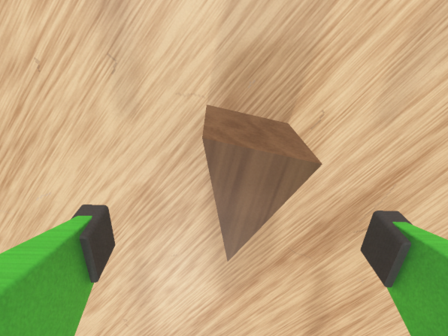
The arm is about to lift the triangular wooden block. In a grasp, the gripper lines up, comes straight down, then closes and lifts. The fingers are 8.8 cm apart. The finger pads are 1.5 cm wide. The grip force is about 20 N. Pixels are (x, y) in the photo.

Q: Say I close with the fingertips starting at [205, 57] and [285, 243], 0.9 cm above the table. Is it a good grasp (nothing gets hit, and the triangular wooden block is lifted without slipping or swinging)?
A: Yes
